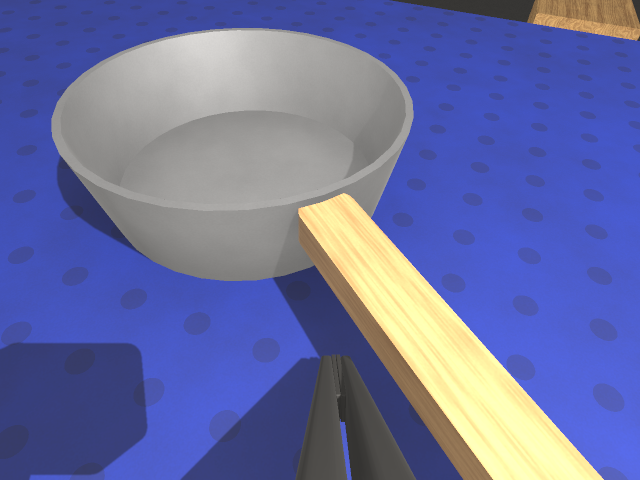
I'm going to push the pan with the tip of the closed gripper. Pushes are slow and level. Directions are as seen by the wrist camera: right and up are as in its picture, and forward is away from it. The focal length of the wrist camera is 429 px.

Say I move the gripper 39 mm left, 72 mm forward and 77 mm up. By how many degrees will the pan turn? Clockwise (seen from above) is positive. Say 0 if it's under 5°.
0
